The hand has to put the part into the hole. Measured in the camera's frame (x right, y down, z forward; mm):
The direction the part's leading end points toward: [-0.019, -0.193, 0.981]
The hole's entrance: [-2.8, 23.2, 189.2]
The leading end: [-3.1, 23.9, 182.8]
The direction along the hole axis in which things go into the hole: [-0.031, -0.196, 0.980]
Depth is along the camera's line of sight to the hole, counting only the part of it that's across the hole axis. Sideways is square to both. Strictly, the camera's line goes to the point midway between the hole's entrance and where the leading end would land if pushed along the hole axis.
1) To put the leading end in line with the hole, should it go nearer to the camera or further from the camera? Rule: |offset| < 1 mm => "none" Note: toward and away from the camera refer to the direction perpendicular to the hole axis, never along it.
none
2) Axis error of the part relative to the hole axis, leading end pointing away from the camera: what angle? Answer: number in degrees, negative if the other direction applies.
0
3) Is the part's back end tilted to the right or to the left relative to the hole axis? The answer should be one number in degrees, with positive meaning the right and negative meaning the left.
-1
